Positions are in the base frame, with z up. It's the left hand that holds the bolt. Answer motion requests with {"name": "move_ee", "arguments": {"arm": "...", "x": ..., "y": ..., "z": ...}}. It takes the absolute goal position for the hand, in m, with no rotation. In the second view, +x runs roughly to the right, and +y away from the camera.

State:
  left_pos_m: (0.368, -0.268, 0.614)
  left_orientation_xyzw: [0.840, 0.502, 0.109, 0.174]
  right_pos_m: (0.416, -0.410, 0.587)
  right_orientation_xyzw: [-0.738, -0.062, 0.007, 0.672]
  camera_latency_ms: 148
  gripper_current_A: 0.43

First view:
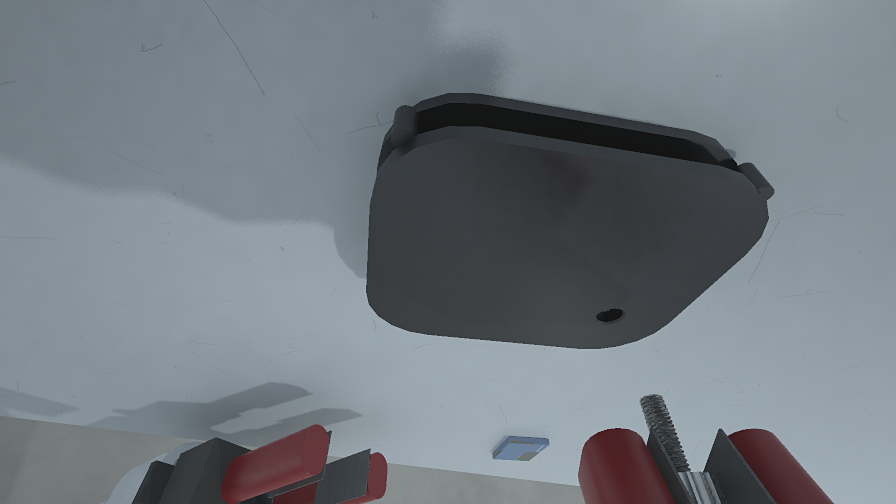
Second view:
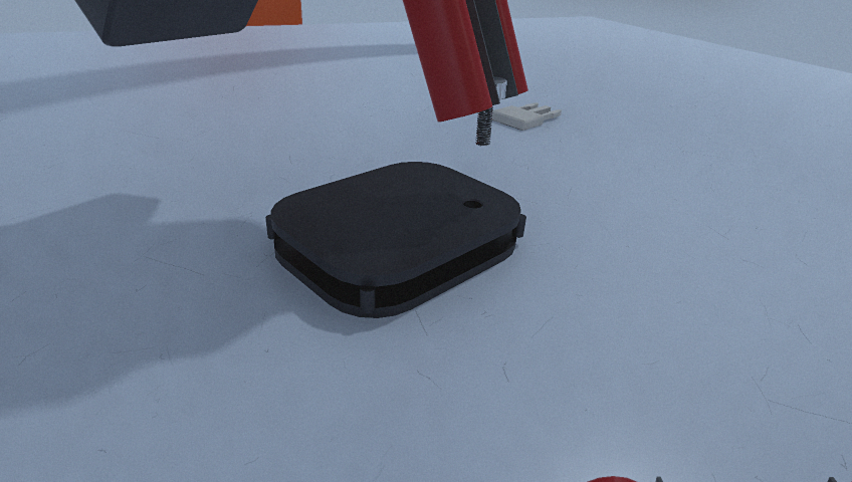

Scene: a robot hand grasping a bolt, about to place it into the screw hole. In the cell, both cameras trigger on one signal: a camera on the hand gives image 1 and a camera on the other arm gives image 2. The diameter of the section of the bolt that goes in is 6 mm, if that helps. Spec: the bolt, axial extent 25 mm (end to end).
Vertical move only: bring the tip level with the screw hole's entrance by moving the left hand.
{"name": "move_ee", "arguments": {"arm": "left", "x": 0.368, "y": -0.268, "z": 0.589}}
